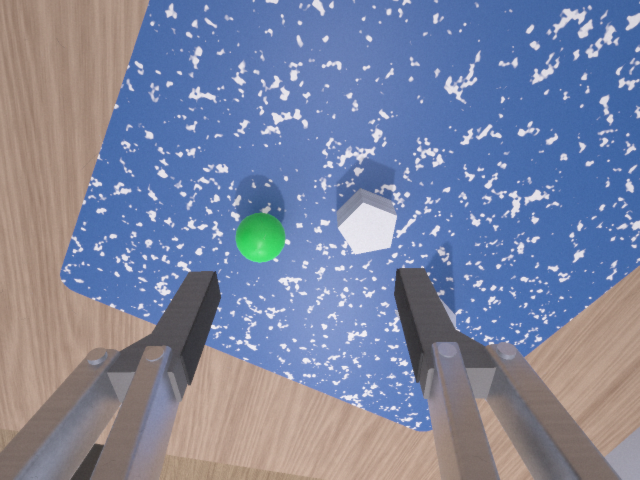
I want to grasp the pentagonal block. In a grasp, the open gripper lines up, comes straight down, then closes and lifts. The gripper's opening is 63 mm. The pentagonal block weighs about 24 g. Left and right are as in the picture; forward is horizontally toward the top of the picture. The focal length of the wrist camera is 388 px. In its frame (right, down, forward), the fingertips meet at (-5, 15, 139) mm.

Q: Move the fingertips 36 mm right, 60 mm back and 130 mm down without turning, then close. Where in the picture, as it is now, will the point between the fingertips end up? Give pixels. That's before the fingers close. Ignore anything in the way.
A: (363, 240)

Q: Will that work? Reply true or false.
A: true

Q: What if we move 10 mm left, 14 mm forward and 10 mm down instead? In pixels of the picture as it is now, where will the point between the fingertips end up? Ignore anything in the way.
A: (280, 233)

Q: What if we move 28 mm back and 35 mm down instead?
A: (310, 285)
